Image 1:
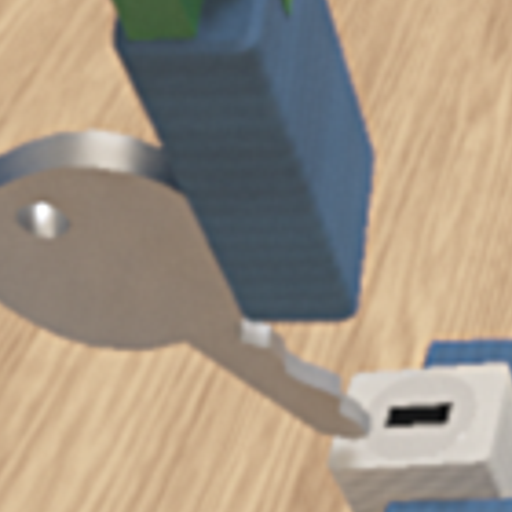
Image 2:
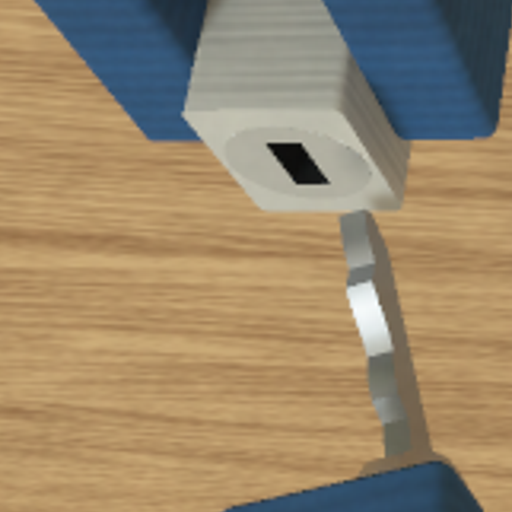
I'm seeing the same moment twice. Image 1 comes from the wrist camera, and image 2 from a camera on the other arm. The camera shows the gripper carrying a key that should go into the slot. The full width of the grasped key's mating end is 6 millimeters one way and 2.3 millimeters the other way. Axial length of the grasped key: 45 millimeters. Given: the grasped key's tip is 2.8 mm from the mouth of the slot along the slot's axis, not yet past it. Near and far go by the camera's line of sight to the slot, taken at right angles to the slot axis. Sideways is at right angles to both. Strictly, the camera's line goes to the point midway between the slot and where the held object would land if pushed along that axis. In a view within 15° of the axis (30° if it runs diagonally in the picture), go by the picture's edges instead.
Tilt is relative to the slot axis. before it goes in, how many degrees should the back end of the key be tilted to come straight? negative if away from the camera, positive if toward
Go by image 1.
-5°

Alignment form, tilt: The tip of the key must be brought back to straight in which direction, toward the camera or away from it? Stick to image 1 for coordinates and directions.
The tip must be brought back 5° toward the camera.

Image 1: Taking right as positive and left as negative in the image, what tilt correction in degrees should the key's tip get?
-21°

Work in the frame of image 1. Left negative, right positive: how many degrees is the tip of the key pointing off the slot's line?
21°

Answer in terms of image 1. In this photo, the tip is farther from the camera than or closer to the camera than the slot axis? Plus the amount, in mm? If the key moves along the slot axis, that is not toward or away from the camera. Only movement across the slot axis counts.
1.4 mm closer

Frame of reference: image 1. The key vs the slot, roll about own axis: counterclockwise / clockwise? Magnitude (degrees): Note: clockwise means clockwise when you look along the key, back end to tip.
4 deg counterclockwise

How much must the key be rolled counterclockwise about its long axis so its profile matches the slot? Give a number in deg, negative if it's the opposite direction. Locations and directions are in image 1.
-4
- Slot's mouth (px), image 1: (418, 415)
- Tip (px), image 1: (362, 428)
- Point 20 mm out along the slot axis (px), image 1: (350, 264)
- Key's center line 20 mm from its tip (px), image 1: (223, 329)
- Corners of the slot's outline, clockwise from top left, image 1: (389, 406), (453, 402), (447, 425), (383, 429)
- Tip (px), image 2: (355, 214)
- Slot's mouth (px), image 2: (298, 163)
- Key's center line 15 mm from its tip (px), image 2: (391, 378)
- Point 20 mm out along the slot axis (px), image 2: (260, 378)
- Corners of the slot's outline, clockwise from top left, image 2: (265, 143), (301, 142), (330, 183), (296, 183)
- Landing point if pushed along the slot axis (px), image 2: (359, 187)
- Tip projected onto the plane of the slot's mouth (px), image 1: (372, 447)
